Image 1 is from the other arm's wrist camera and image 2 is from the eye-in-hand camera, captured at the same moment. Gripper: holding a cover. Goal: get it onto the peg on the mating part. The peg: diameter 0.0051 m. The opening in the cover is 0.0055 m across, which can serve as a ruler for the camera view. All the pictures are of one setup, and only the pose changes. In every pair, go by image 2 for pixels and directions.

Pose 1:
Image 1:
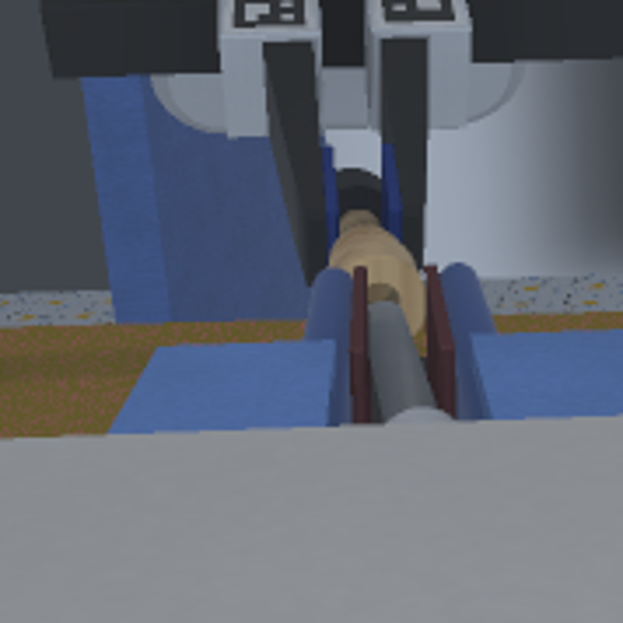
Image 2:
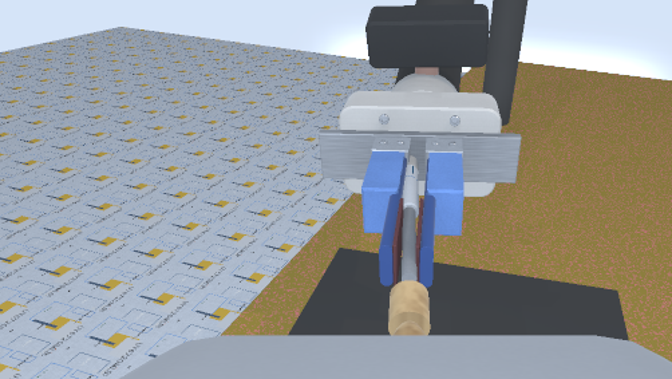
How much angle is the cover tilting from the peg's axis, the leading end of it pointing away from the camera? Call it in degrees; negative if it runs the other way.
0

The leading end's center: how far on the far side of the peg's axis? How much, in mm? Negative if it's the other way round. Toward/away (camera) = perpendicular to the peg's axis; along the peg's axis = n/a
0

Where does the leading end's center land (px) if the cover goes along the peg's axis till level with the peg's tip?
(409, 279)

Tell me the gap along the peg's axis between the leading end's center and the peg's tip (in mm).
9

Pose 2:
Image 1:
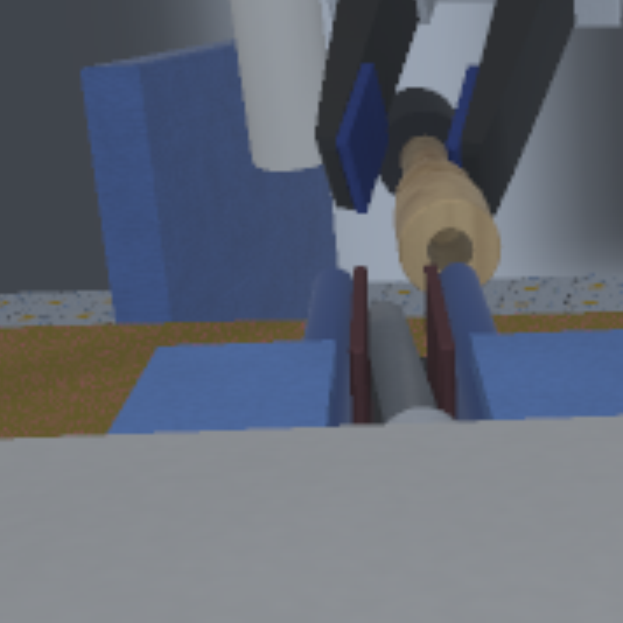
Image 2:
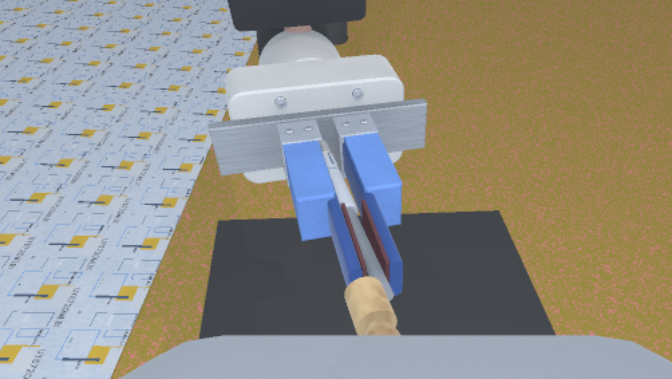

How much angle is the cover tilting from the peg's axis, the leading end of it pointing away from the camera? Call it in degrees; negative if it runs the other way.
5

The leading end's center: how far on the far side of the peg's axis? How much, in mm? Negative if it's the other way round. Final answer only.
-10

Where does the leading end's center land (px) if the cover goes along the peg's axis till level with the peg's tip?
(361, 286)

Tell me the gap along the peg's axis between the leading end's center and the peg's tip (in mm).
2

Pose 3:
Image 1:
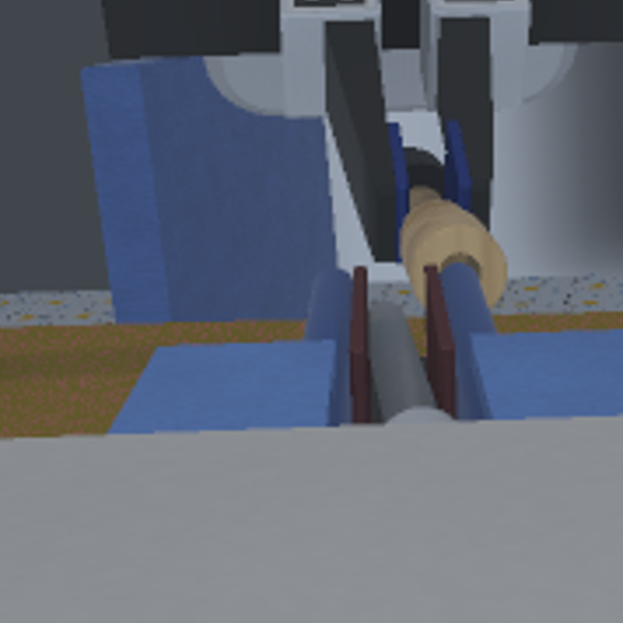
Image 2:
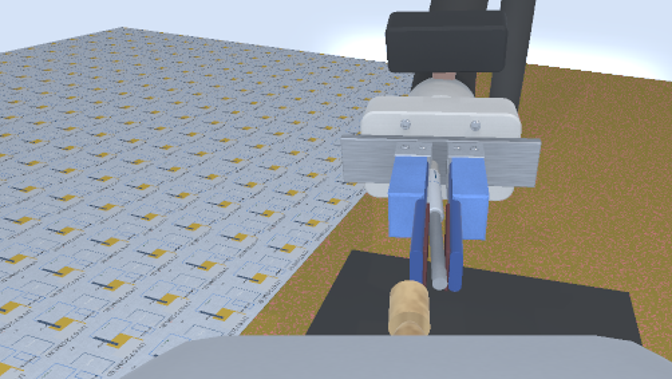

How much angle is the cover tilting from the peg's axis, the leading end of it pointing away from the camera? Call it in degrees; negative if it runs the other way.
0

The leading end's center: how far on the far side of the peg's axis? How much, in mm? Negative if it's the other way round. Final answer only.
-3

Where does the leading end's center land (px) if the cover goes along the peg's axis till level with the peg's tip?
(409, 276)

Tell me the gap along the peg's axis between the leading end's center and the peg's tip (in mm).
10

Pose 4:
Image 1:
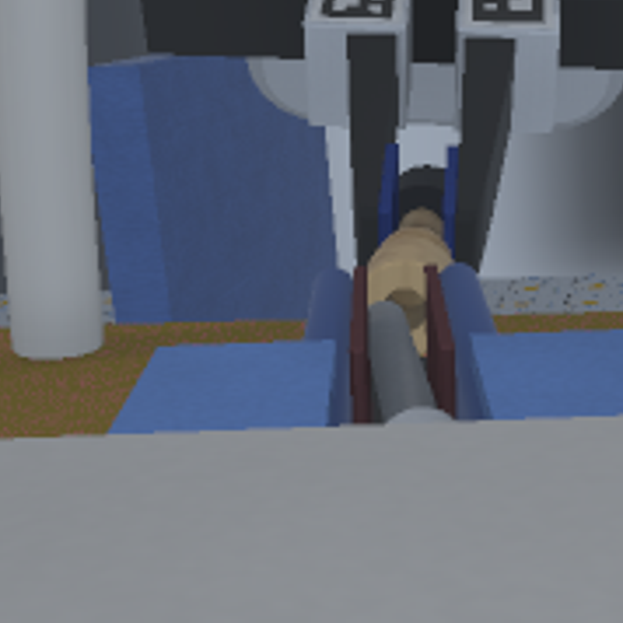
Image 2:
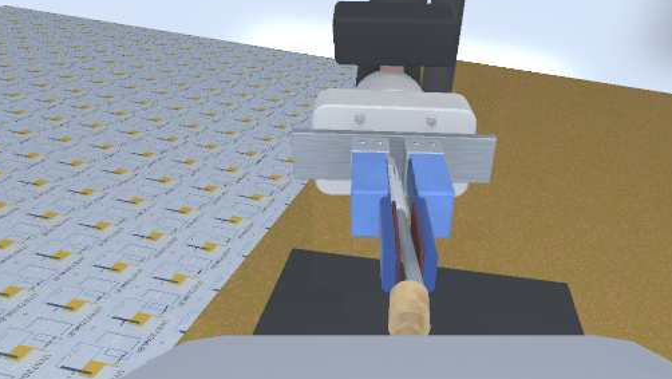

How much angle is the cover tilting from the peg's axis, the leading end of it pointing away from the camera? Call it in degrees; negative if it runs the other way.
2

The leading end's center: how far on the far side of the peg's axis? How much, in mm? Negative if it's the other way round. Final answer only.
-1

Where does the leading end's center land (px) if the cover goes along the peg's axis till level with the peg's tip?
(407, 285)

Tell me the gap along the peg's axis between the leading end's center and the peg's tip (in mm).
5

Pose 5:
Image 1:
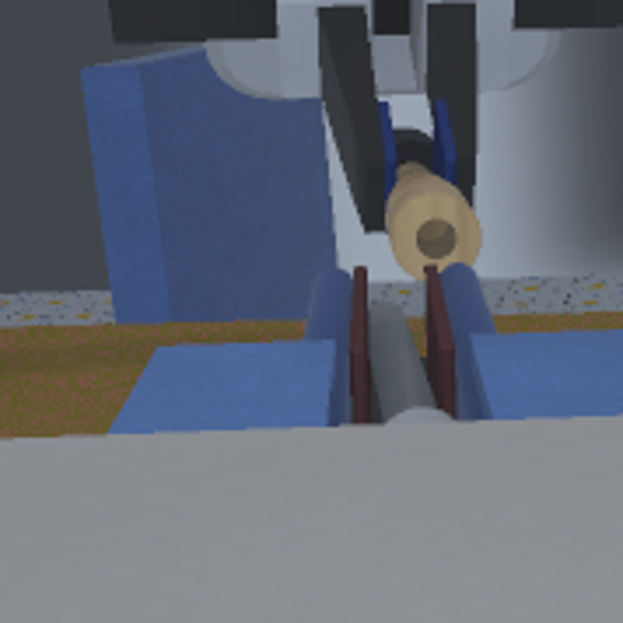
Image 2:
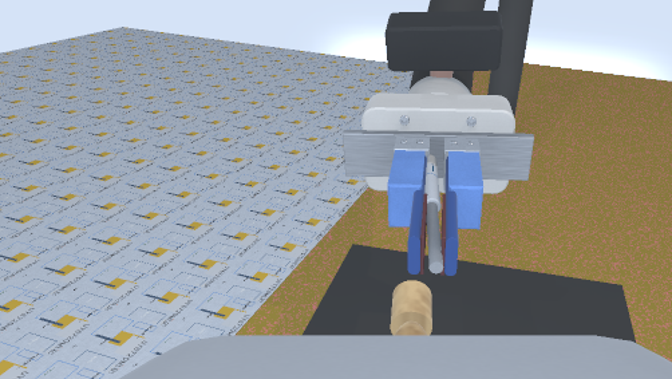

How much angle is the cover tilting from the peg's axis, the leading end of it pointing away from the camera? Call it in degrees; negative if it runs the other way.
0

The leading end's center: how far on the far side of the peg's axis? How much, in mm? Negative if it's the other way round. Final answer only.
-6

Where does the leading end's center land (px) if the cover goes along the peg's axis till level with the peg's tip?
(411, 255)

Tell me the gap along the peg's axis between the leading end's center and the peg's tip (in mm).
23
